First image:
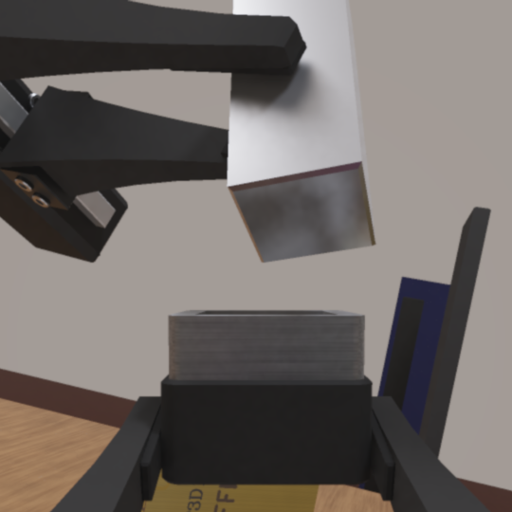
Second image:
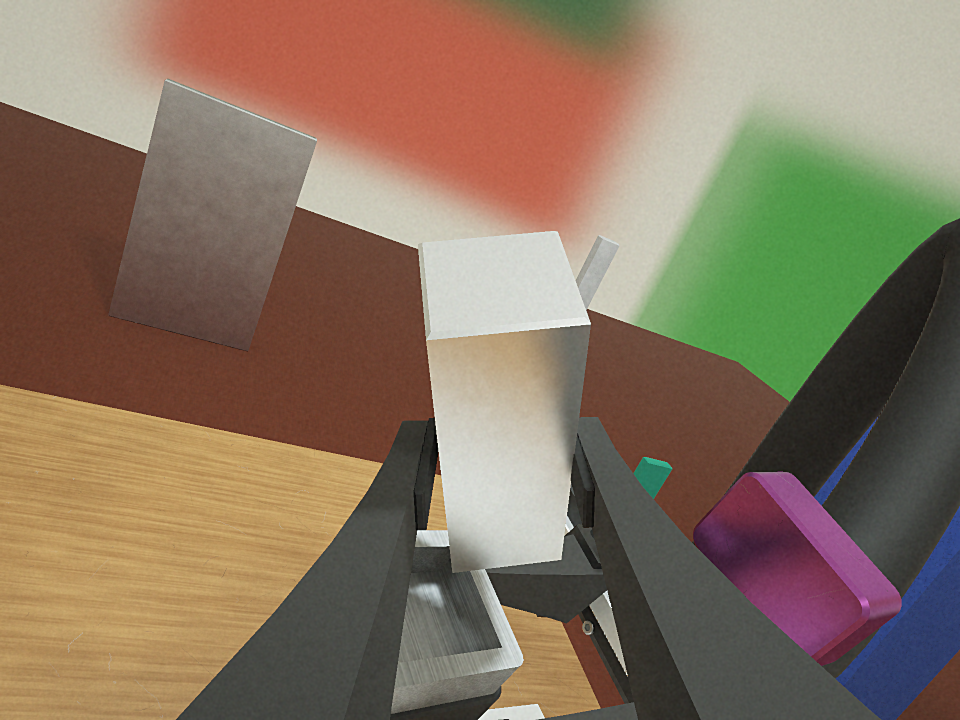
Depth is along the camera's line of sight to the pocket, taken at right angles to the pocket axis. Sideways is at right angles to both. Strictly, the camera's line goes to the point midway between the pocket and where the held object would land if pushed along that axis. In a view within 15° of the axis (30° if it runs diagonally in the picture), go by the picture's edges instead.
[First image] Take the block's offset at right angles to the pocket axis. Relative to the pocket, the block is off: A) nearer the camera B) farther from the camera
A
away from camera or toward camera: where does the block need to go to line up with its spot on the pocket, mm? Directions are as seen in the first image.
away from camera, 11.6 mm
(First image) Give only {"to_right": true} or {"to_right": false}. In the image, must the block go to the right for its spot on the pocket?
{"to_right": false}
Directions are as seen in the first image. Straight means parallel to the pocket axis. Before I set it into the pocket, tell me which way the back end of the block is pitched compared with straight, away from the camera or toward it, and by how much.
Away from the camera by 32.7°
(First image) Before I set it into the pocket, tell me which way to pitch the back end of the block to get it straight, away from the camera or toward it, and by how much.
Toward the camera by 32.7°
